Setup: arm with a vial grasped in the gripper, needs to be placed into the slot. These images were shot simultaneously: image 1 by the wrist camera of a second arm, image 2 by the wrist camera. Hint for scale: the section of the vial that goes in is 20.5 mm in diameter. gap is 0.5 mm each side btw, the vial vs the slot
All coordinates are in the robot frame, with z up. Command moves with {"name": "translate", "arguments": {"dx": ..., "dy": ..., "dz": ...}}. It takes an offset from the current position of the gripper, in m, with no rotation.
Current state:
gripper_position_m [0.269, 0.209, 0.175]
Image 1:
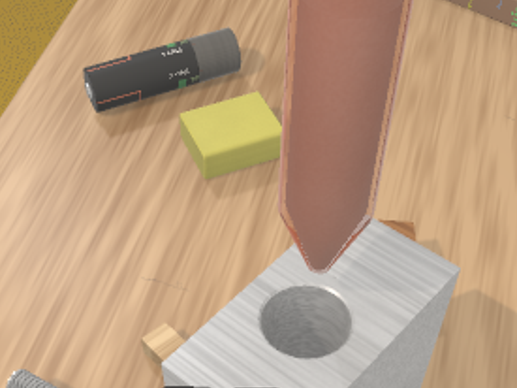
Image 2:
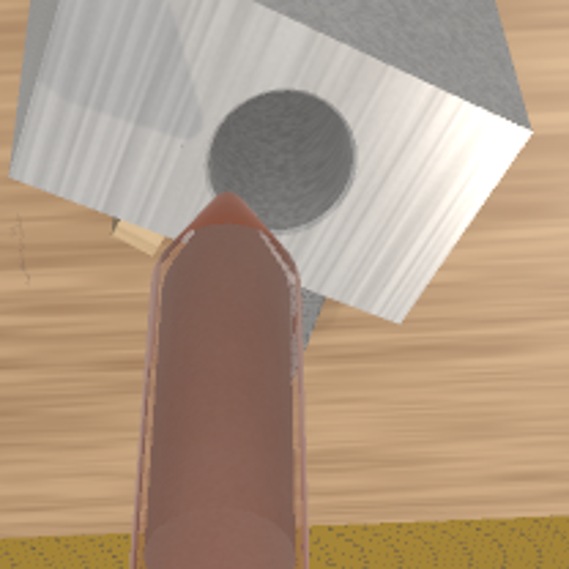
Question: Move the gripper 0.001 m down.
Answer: {"name": "translate", "arguments": {"dx": 0.000, "dy": 0.000, "dz": -0.001}}
